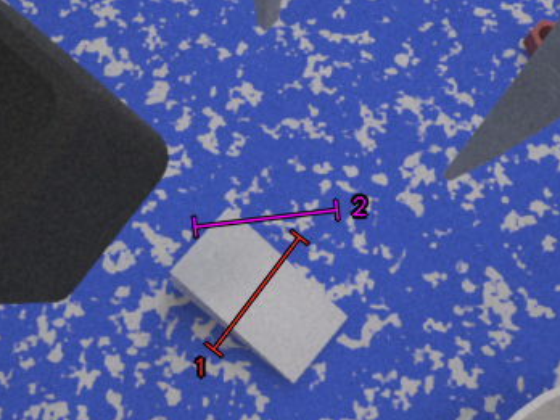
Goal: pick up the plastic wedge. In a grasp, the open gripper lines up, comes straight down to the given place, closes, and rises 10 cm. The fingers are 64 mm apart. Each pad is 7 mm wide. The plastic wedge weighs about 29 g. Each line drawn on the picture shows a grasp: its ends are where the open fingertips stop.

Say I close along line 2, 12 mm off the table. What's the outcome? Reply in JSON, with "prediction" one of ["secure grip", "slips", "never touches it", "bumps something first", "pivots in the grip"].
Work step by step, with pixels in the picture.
Open fingertips: [194, 226] and [336, 210]
Way in: clear.
The fingers overlap it by 8 mm from their tips.
They meet a corner or a slope.
That's too steep for friction to hold.
Answer: {"prediction": "slips"}
